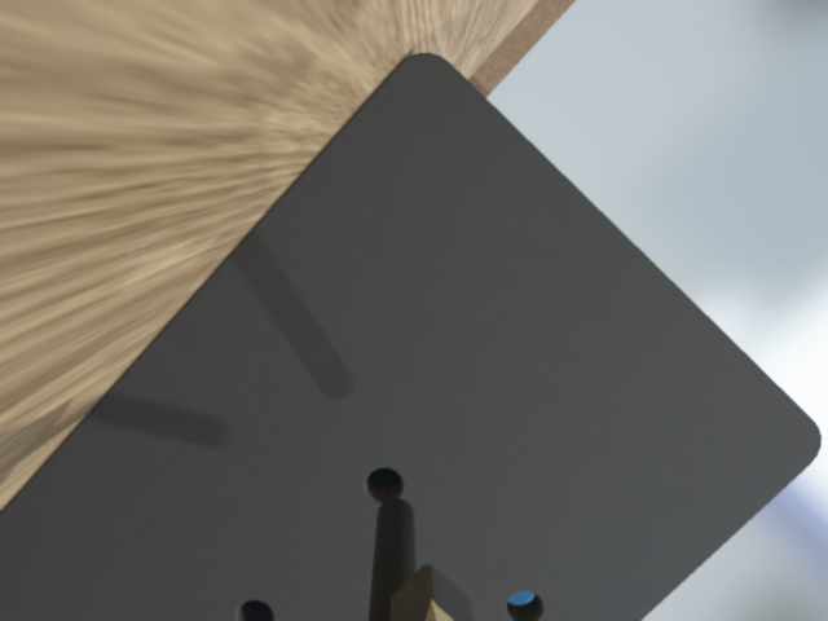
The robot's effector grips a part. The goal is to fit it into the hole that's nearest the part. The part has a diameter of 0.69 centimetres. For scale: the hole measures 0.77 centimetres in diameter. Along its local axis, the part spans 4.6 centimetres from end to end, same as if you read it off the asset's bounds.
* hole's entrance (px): (383, 485)
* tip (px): (395, 515)
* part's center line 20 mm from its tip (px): (394, 573)
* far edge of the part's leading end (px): (394, 533)
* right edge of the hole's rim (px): (402, 486)
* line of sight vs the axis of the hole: 24°
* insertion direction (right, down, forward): [0.00, -0.17, 0.98]
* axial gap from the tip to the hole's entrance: 19.1 mm
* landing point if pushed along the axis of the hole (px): (397, 474)
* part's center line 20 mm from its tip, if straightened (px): (394, 573)

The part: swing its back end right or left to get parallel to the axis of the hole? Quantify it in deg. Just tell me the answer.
0°

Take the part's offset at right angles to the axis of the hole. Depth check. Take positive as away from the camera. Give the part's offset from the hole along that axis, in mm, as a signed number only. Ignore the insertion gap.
-2.6

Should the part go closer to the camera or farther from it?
Farther
